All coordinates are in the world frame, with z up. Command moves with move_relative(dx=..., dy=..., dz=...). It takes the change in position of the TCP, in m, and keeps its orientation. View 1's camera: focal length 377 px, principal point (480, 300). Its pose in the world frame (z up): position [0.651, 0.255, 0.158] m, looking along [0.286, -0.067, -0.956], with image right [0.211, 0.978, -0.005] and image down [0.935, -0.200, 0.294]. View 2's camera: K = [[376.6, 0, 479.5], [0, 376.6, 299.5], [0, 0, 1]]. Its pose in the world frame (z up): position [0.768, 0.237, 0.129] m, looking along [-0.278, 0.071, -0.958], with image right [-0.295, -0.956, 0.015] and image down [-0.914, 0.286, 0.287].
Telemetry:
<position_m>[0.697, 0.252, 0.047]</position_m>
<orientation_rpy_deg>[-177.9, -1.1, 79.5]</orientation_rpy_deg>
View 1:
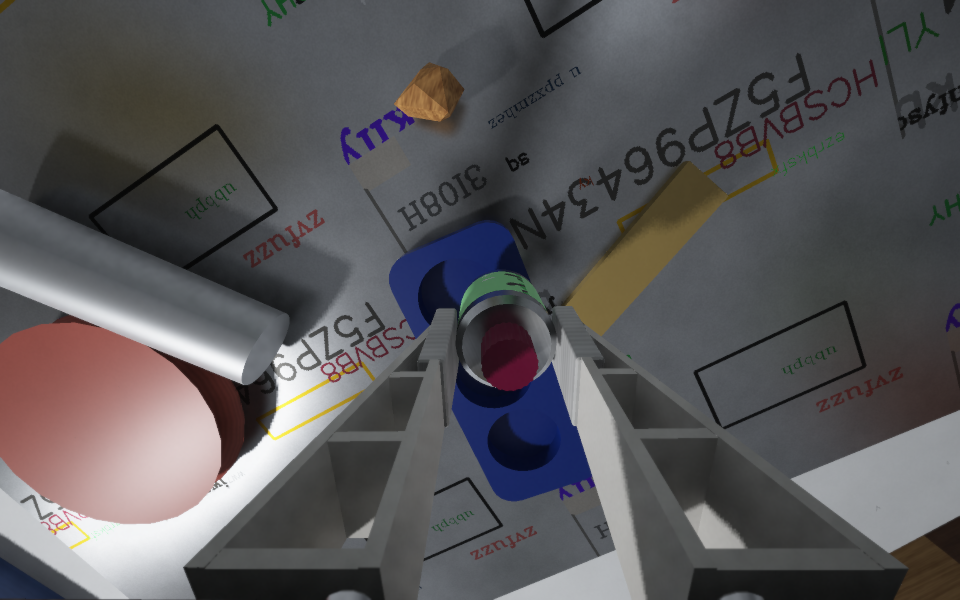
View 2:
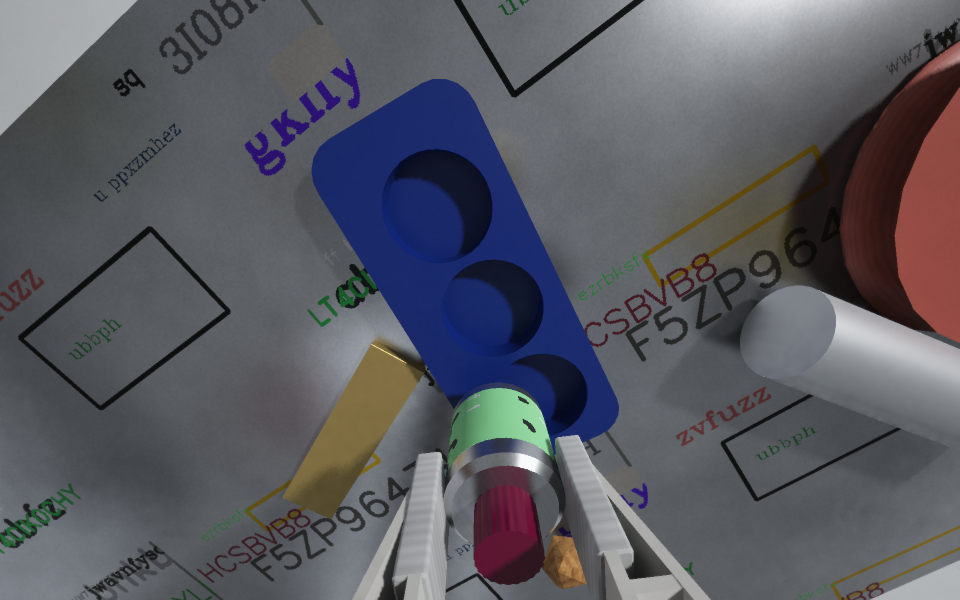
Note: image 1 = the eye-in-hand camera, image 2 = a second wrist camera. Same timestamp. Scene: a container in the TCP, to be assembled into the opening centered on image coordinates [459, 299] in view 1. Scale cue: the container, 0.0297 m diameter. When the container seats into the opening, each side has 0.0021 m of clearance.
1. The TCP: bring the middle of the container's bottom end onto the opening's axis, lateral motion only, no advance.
move_relative(dx=-0.003, dy=-0.016, dz=0.000)
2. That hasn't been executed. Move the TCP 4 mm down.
move_relative(dx=0.000, dy=0.000, dz=-0.004)
